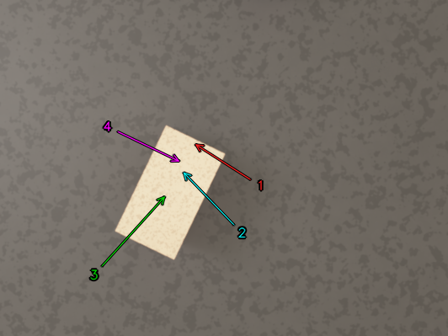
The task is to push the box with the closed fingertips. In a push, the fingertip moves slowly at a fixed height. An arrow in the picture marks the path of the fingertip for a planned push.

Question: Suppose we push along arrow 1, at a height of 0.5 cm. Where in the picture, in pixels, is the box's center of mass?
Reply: (172, 189)

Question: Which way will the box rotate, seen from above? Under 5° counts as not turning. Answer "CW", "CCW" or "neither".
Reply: CCW
